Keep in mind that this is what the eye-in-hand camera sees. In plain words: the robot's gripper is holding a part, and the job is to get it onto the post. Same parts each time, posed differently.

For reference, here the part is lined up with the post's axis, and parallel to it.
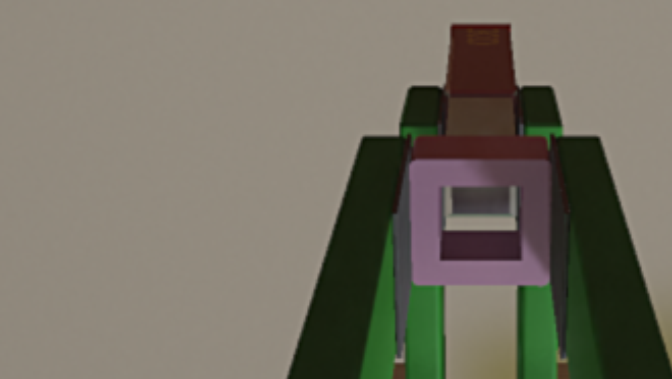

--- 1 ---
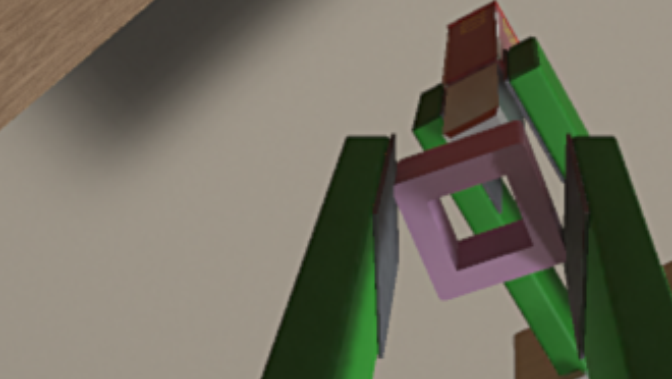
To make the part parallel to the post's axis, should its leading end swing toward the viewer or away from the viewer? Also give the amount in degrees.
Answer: 0°

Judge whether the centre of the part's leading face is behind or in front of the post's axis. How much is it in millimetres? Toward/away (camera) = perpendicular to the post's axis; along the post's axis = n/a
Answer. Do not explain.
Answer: in front, 1.6 mm

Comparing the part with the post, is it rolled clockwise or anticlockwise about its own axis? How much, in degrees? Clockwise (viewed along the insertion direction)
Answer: clockwise, 8°
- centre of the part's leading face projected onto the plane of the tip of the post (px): (480, 140)
